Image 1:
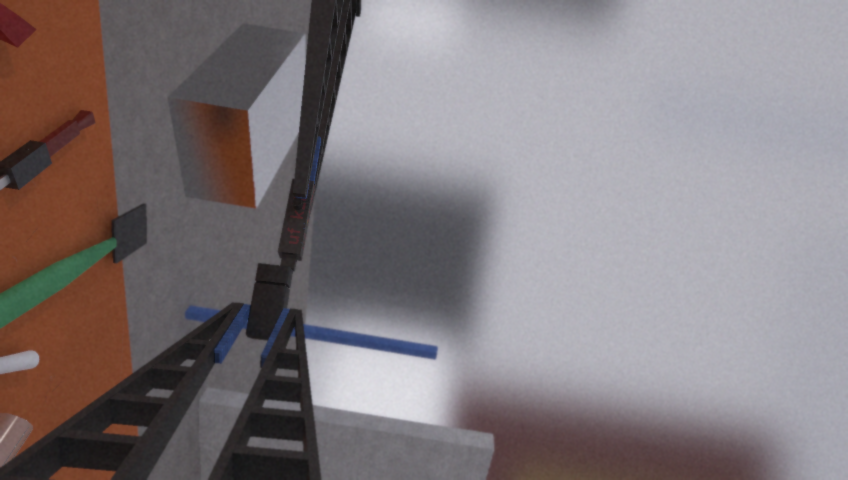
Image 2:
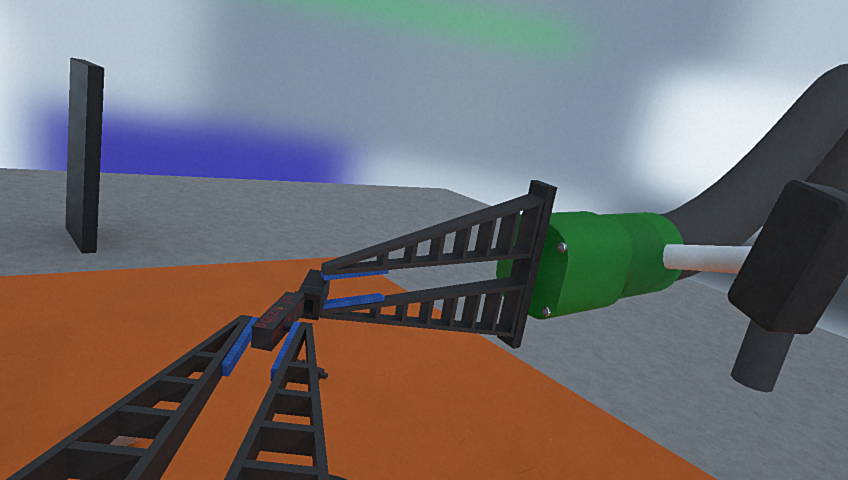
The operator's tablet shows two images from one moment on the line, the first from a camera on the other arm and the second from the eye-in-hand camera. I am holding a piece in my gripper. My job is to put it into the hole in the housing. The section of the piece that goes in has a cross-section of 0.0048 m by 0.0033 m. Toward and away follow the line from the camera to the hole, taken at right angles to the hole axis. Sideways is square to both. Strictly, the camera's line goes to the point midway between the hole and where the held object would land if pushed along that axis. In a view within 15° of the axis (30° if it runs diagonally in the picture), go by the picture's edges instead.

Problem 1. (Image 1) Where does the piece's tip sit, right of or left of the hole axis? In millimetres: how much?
3.8 mm right
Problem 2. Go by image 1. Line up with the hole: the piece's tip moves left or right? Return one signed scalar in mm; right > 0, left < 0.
-3.8
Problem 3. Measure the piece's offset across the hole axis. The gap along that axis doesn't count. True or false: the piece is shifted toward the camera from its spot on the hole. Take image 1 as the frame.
False
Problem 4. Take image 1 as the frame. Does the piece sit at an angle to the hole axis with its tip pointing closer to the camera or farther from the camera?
Closer
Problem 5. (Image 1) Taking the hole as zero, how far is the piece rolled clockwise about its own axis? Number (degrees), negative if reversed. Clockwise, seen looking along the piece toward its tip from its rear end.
-1.3
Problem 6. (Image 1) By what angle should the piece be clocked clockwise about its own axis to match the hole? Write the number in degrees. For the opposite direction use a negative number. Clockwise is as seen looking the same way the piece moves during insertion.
+1.3
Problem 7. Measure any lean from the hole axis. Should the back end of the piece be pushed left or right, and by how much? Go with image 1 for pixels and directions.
Left, 1.6°
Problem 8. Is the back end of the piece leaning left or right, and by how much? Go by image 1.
Right, 1.6°
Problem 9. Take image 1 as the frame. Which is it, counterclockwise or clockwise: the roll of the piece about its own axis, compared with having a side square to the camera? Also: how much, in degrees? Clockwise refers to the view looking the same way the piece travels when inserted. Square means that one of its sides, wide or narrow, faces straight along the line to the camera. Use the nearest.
Can't tell exactly from this view: somewhere between 18.0 degrees clockwise and 15.0 degrees counterclockwise. I'd look again from closer, or from another side.
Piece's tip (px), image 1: (287, 269)
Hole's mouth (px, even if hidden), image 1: (275, 267)
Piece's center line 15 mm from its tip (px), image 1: (295, 229)
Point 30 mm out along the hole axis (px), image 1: (290, 183)
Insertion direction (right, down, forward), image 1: [-0.10, 0.96, -0.25]
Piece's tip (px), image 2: (299, 297)
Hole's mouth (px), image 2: (307, 306)
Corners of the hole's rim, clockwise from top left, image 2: (303, 298), (313, 300), (312, 313), (301, 312)
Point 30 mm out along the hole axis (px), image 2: (288, 346)
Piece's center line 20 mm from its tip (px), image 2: (278, 320)
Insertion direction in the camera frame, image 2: [0.00, -0.31, 0.95]
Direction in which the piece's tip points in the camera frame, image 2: [0.15, -0.29, 0.95]
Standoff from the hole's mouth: 0.4 mm
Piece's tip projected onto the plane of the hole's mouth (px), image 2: (299, 297)
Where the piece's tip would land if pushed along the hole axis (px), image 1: (287, 270)
